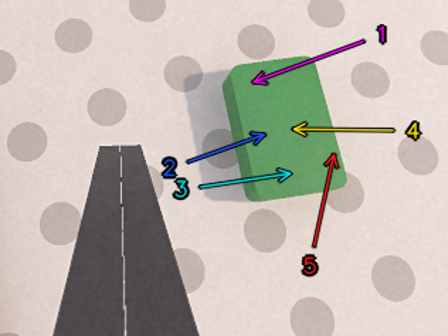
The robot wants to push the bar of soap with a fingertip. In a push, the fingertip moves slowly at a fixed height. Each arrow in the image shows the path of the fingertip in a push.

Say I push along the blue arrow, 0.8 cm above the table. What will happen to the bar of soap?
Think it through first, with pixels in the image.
The push goes from (188, 161) to (263, 134).
In the image, it goes mostly right.
The center of mass is at (280, 129).
The push's line passes through the center of mass.
Pushing right, through the center of mass, slides it with almost no turn.
Answer: It slides along with almost no turn.
